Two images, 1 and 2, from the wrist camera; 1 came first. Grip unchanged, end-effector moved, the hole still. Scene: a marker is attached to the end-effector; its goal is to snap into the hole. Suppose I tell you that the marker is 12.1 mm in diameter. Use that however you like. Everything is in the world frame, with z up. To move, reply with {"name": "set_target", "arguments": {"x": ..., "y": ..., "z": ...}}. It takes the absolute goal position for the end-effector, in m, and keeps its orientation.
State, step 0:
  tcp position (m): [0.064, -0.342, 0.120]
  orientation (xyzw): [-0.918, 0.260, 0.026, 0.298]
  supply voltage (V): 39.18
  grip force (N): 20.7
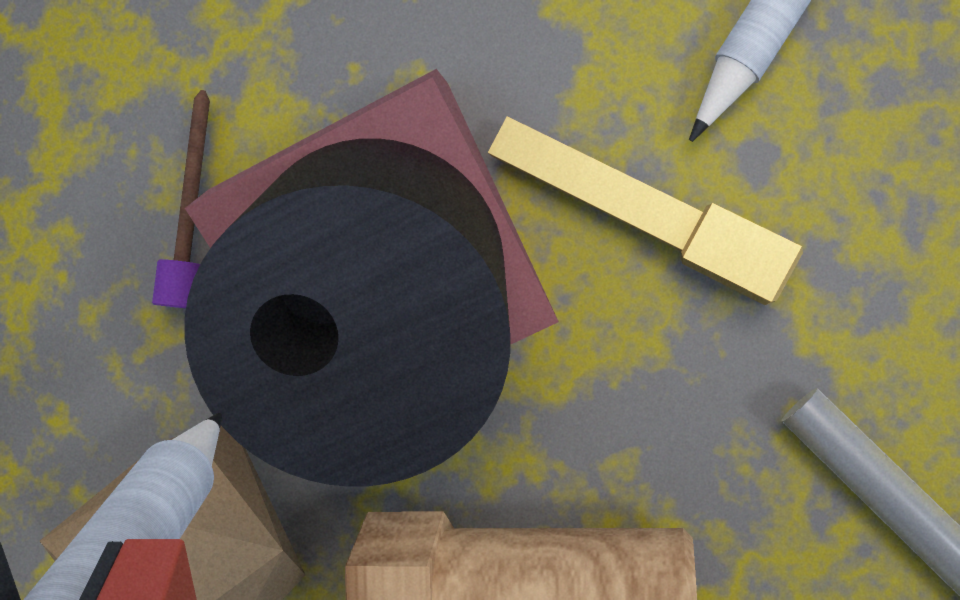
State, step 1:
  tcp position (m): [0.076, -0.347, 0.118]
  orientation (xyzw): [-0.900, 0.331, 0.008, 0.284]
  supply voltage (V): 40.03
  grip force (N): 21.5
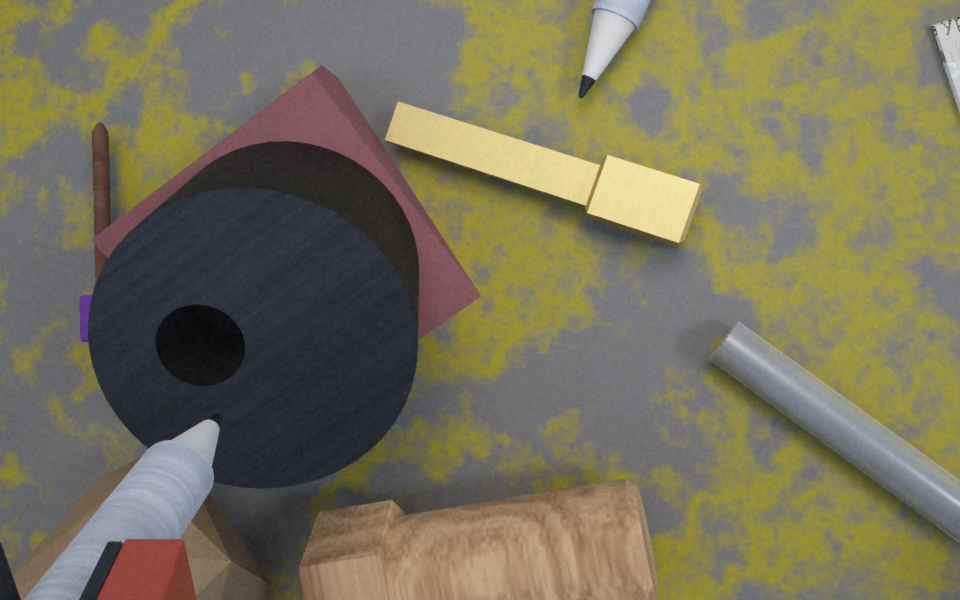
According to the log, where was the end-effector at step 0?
[0.064, -0.342, 0.120]
